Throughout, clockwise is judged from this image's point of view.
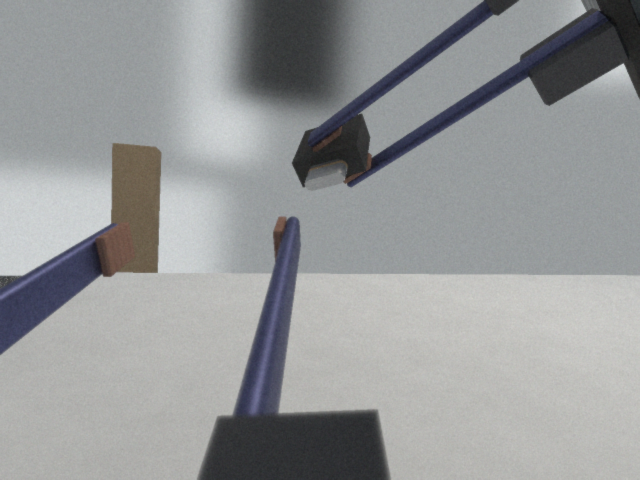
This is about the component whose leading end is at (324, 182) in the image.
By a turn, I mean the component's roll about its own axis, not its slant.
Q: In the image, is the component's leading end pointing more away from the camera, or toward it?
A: toward

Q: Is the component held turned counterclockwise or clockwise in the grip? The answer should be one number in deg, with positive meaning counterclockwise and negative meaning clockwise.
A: -20

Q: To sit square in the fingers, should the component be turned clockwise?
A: no
